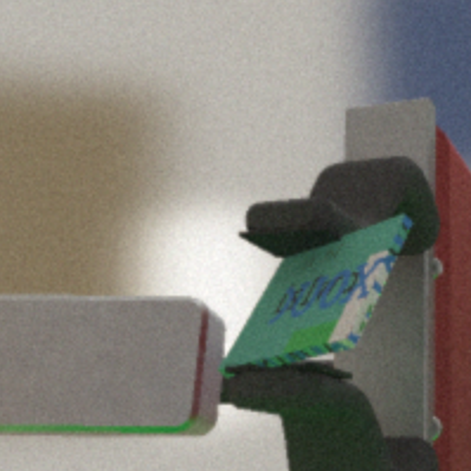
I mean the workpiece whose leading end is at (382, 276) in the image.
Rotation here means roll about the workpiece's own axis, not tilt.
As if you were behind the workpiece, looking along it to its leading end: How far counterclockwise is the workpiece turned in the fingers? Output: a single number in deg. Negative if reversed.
29
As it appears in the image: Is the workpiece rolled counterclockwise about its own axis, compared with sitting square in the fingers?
no
